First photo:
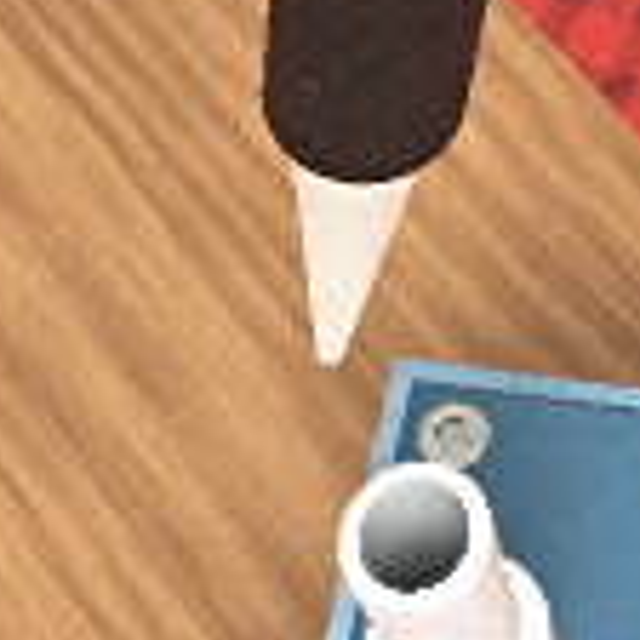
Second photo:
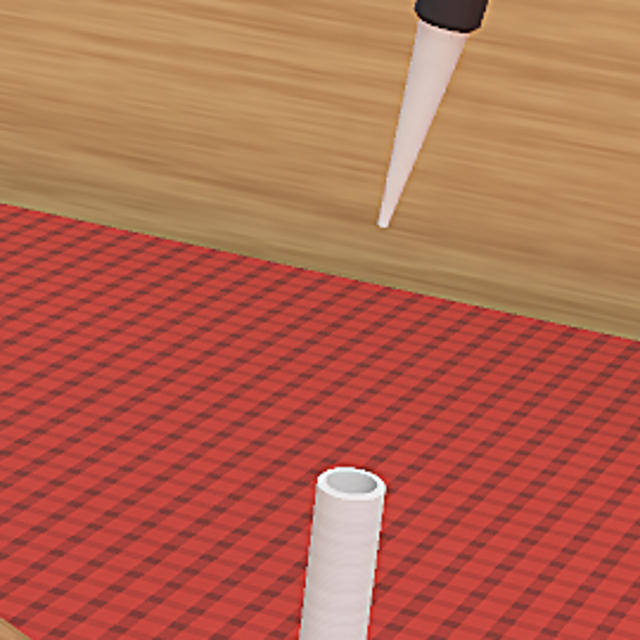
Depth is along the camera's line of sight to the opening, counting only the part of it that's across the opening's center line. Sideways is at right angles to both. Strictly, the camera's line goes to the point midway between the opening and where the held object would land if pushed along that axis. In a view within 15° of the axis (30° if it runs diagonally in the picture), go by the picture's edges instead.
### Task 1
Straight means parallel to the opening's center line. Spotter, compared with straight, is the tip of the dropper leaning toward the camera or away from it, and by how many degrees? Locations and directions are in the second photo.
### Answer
Toward the camera, 5°

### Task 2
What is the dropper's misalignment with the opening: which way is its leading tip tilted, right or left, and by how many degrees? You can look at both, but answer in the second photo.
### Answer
Left, 10 degrees

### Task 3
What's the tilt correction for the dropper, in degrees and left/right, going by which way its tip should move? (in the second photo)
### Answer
10° right

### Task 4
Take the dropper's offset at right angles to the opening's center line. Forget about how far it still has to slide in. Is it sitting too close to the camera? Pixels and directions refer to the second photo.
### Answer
Yes
